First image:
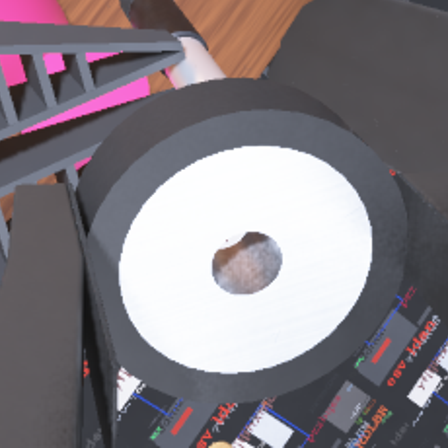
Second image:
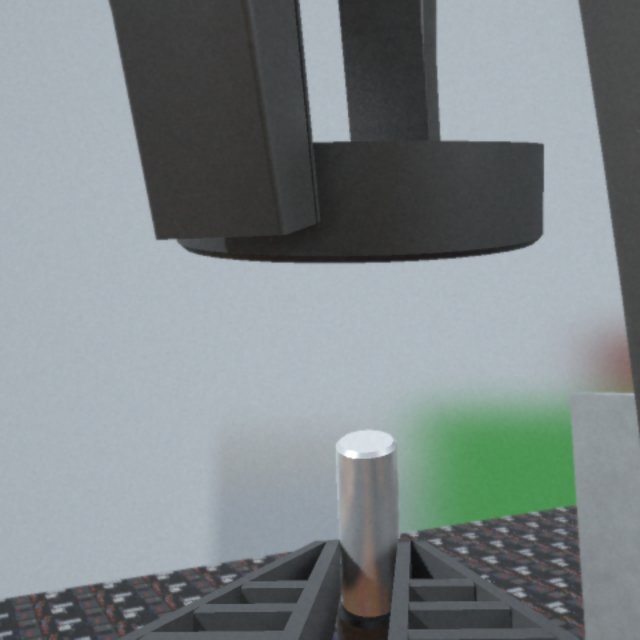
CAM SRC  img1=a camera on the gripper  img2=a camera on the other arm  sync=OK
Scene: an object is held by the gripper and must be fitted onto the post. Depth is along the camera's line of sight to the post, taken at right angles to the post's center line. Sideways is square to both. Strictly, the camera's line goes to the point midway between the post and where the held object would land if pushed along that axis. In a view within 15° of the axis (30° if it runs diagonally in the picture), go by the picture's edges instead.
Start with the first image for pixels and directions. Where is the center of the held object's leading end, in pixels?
[220, 219]
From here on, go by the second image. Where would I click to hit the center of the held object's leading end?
[362, 239]
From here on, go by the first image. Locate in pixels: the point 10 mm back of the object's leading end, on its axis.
[243, 257]
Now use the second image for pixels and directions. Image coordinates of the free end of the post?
[366, 440]
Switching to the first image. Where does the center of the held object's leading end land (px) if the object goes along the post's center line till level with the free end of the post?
[170, 128]
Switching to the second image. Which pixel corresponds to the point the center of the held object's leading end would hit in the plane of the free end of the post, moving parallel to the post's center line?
[369, 468]
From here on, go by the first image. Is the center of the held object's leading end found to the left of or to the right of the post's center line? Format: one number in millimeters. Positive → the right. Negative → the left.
-8.7
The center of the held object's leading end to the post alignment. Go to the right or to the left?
right
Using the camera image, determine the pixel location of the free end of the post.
[218, 109]
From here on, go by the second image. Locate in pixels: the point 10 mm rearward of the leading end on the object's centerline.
[360, 159]
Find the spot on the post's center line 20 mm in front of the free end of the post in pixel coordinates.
[362, 304]
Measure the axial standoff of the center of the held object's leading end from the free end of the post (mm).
30.2 mm
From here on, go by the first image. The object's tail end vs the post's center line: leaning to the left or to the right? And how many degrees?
right, 1°
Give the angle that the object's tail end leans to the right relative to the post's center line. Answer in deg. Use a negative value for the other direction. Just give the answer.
1
